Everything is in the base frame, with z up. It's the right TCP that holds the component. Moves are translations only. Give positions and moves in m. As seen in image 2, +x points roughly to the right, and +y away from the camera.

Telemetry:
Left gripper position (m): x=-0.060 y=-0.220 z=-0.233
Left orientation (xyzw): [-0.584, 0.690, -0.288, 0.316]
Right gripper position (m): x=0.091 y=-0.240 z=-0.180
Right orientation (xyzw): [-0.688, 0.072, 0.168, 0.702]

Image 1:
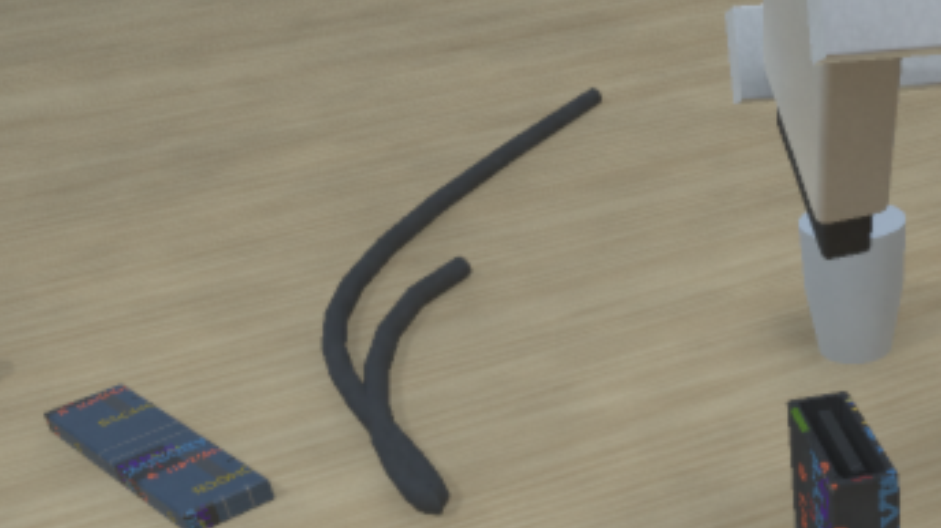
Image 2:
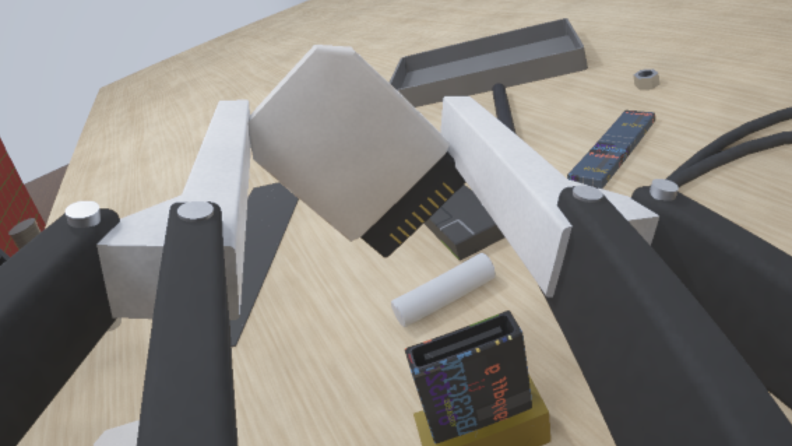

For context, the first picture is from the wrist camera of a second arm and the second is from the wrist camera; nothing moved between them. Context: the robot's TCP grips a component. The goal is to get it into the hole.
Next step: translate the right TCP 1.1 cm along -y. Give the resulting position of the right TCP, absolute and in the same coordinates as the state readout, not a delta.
x=0.091 y=-0.251 z=-0.180
